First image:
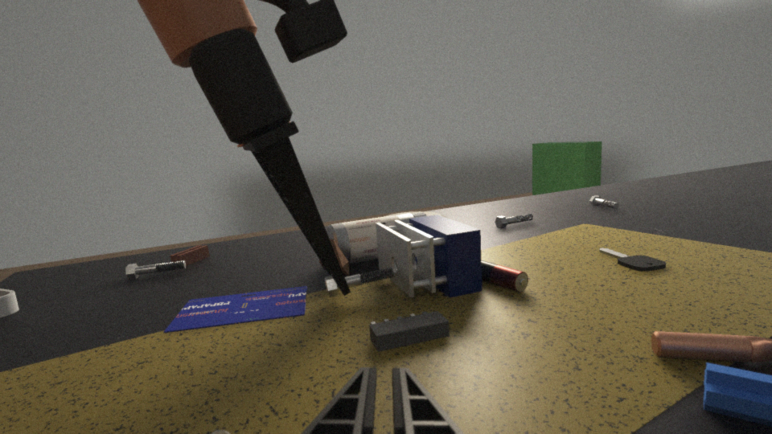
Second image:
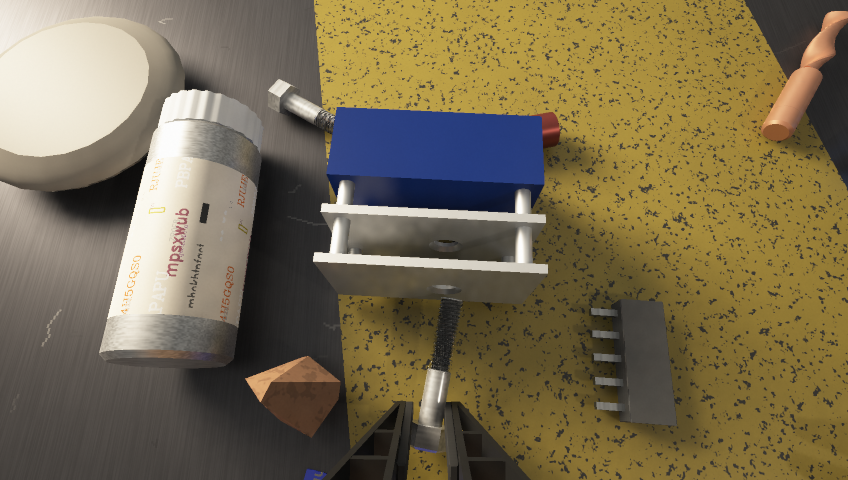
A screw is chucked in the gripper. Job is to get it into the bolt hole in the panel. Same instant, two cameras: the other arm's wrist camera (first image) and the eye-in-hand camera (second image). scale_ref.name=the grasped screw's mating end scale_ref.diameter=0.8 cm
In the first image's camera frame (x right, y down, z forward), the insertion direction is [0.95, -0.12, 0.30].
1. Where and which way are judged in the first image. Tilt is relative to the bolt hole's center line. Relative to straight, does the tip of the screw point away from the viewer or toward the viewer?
toward

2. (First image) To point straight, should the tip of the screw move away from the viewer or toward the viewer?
away

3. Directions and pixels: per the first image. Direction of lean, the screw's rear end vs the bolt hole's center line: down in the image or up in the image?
Down

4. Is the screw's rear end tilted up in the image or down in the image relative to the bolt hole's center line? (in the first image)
Down

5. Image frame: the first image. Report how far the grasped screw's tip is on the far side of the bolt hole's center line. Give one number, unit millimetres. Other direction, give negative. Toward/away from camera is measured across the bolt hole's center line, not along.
-1.5

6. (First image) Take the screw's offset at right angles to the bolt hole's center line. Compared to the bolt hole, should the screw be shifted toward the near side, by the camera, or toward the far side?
Toward the far side, 1.5 mm.
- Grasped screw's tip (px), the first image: (393, 272)
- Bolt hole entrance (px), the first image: (394, 264)
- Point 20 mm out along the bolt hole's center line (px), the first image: (367, 269)
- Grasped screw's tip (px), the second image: (452, 299)
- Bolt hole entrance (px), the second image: (443, 289)
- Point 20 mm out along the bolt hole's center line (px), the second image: (441, 351)
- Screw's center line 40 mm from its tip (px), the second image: (430, 423)
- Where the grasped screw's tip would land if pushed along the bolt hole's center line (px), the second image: (452, 293)
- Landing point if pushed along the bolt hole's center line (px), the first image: (395, 271)

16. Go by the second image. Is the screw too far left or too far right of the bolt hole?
right

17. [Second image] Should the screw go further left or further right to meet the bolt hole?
left

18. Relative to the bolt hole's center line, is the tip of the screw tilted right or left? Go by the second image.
Right

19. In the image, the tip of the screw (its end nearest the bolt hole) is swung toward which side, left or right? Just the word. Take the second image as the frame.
right

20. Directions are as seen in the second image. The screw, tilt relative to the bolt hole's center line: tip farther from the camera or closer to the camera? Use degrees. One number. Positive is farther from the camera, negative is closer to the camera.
-6
